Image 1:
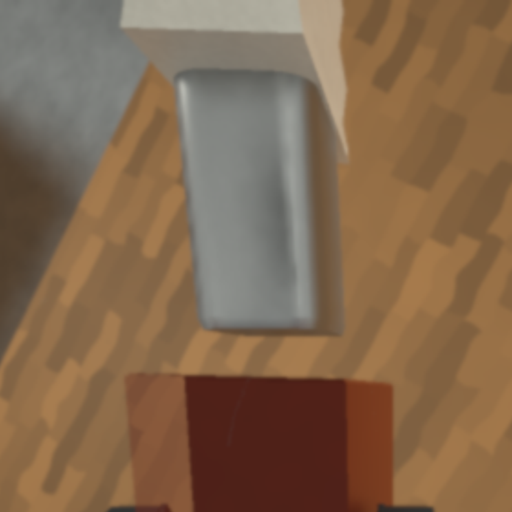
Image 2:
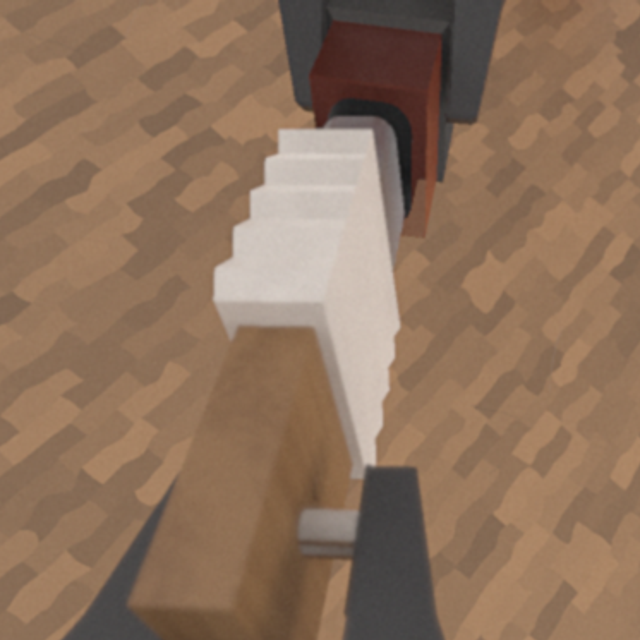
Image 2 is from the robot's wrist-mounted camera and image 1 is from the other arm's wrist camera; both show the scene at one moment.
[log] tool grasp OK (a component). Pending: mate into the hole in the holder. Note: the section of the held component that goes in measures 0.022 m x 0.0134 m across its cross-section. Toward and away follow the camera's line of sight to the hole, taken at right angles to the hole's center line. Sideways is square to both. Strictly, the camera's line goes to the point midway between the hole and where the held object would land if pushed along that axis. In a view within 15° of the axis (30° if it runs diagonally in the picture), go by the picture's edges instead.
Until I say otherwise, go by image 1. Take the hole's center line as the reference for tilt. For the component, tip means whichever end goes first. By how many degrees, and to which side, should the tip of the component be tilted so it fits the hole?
2° to the left
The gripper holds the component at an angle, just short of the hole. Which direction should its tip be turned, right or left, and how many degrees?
Left, 2 degrees
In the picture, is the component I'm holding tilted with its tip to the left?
No
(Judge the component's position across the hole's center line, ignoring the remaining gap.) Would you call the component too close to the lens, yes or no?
Yes
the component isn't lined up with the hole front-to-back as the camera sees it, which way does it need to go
back, away from the camera
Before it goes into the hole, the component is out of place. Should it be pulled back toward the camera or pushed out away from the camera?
Pushed out
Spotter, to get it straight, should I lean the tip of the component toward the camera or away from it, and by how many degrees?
Toward the camera, 2°
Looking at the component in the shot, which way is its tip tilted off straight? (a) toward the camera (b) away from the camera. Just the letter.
b
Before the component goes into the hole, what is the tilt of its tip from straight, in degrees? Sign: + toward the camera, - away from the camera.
-2°
